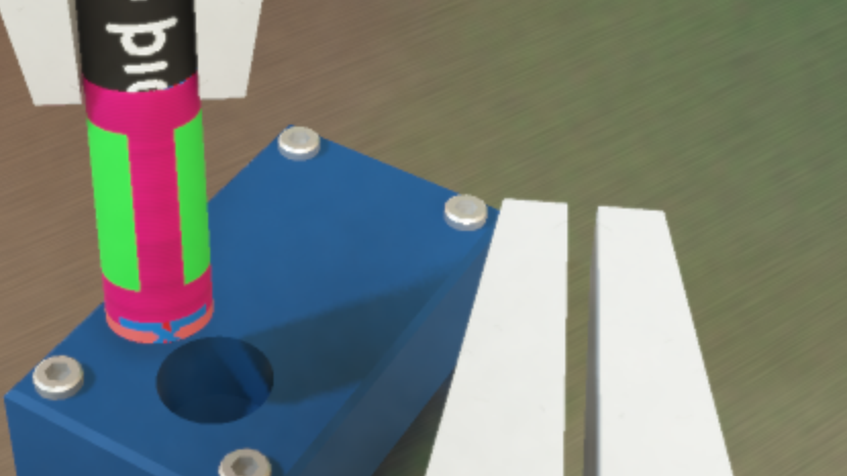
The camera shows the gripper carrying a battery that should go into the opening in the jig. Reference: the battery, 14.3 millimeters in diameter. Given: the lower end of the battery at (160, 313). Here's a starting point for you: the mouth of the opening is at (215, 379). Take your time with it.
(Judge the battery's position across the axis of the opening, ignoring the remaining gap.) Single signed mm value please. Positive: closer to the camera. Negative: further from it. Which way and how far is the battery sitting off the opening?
1
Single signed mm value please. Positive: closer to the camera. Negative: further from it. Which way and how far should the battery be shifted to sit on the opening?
-1
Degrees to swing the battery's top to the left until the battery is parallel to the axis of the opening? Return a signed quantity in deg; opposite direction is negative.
0
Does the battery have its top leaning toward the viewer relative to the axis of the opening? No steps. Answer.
no
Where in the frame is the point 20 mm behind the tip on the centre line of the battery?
(150, 186)
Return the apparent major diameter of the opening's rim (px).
118 px
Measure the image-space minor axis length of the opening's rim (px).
87 px
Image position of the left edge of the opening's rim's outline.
(156, 383)
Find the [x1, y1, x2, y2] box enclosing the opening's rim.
[155, 336, 273, 424]
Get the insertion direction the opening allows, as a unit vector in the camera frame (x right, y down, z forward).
[-0.05, 0.77, 0.63]
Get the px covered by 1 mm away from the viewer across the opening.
5.3
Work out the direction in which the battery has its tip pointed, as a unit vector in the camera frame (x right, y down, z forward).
[-0.01, 0.87, 0.49]
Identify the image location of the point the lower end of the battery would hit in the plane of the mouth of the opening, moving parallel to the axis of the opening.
(165, 387)
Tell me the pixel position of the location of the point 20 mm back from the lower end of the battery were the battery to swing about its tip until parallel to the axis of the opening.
(151, 202)
